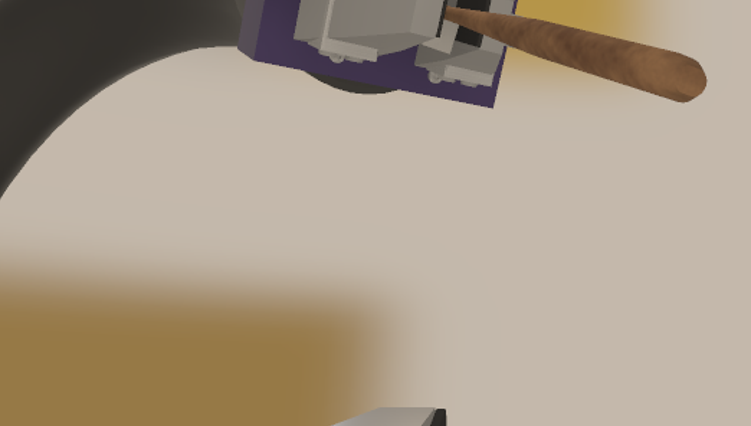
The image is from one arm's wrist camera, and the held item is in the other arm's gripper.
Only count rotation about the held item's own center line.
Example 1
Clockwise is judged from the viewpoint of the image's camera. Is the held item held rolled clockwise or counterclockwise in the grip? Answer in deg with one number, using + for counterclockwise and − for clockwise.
-5
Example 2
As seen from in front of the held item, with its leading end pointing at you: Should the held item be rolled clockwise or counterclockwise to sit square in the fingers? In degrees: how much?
counterclockwise, 5°
